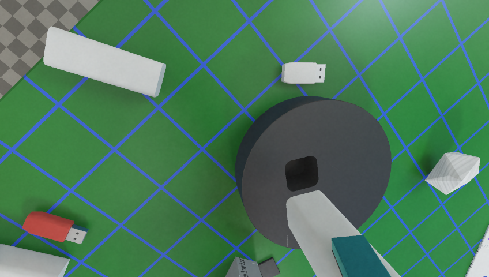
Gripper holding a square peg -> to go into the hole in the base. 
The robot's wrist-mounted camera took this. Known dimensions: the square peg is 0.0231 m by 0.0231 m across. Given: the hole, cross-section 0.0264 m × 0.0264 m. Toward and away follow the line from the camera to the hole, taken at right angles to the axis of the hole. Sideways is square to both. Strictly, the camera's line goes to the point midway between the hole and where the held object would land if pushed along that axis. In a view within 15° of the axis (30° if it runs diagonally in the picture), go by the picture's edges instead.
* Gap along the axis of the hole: 4.1 cm
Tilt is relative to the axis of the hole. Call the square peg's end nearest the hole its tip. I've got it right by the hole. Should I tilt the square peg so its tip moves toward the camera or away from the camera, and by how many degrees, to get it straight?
Tip away from the camera, 4°
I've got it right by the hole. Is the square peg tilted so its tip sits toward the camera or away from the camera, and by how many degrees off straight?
Tip toward the camera, 4°
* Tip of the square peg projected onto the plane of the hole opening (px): (281, 180)
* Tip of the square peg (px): (305, 209)
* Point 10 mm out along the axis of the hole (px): (307, 179)
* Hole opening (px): (302, 173)
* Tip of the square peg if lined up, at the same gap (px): (331, 201)
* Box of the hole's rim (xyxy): [283, 154, 319, 193]
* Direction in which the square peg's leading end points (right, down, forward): [-0.21, -0.34, 0.92]
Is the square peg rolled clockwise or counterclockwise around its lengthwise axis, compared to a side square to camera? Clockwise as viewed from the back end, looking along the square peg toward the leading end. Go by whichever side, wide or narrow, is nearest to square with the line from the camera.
Clockwise
